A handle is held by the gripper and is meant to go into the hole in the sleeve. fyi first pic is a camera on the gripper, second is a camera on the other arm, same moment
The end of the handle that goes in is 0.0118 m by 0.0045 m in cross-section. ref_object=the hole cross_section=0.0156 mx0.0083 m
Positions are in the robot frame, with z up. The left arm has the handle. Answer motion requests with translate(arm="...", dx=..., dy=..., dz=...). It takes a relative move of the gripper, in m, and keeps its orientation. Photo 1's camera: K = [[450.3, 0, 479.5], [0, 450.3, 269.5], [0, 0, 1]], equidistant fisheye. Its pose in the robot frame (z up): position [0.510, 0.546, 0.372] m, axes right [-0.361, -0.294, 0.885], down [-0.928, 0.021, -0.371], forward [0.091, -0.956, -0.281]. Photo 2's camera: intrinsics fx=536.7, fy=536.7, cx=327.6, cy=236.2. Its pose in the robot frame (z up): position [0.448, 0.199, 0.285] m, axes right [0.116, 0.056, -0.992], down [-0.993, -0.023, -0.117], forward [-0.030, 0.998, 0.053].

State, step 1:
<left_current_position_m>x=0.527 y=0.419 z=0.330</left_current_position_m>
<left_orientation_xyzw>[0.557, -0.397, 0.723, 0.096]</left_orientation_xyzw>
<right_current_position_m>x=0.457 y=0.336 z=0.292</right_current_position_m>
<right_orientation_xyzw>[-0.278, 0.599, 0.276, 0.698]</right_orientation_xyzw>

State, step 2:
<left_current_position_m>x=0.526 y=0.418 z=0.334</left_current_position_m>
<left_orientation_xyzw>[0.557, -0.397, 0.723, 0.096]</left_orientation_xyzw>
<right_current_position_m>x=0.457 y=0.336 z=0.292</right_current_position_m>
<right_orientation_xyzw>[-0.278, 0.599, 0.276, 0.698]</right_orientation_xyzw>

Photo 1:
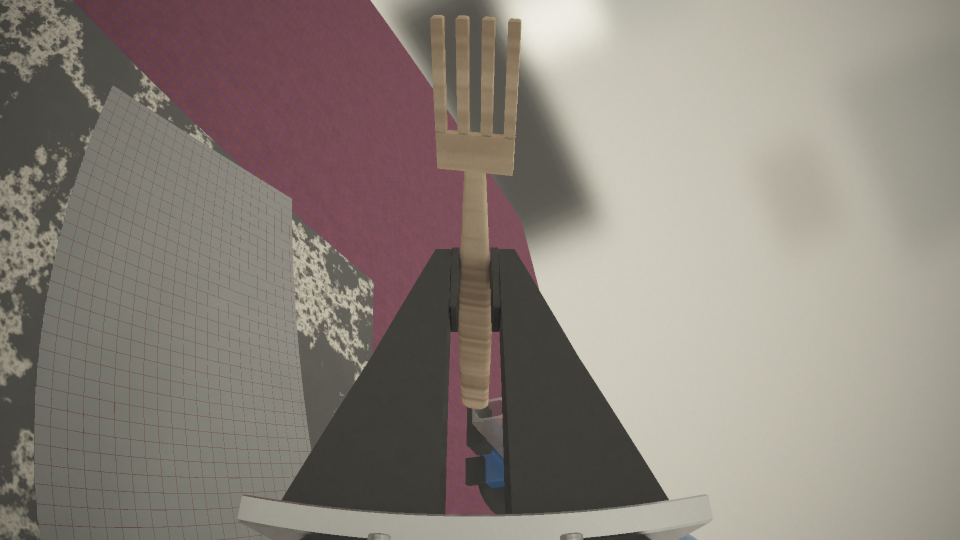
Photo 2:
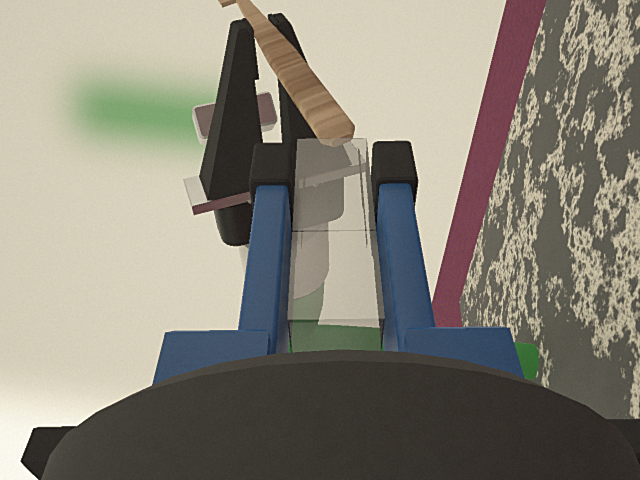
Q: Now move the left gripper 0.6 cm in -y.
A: translate(arm="left", dx=0.000, dy=-0.006, dz=0.000)
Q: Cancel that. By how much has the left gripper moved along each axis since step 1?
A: x=-0.001 y=-0.001 z=0.004
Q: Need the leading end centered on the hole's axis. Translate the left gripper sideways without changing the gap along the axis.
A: translate(arm="left", dx=0.002, dy=-0.003, dz=0.003)
